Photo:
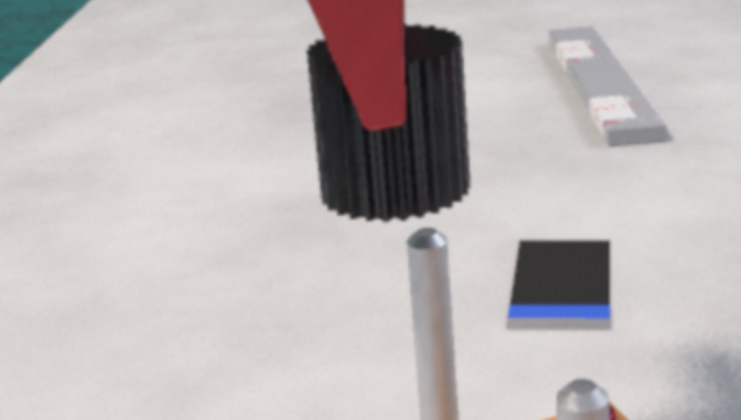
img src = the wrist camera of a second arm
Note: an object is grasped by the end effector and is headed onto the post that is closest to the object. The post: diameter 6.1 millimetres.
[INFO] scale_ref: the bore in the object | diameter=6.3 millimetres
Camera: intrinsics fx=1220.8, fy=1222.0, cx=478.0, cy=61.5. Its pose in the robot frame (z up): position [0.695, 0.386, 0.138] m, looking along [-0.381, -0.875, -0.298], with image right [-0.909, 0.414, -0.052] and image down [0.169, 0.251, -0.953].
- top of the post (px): (426, 231)
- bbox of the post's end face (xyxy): [415, 227, 437, 236]
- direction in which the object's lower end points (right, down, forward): [0.05, 0.95, 0.29]
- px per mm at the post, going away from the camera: 2.9
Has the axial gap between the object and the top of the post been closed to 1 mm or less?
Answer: no
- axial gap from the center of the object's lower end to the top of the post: 9.0 mm
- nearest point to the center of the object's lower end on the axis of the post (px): (422, 175)
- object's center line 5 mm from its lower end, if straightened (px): (393, 158)
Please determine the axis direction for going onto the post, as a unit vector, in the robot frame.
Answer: [0.00, 0.00, -1.00]
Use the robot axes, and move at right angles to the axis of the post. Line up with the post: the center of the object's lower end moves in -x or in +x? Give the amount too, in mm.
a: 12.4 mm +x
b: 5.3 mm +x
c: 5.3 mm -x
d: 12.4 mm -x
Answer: c
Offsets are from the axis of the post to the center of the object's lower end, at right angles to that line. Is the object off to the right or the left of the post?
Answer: It's off to the left.
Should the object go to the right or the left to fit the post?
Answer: It should go to the right.
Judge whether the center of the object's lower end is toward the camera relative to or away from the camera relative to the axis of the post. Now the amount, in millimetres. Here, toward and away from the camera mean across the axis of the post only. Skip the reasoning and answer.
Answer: toward, 4.7 mm
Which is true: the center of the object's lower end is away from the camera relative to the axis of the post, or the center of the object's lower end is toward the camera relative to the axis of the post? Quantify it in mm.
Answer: toward, 4.7 mm
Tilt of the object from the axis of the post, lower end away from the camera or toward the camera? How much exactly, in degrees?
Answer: 0°
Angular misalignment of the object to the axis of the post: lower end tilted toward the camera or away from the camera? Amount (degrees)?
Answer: 0°
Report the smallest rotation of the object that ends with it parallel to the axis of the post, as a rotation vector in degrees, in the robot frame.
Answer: [0, 0, 0]
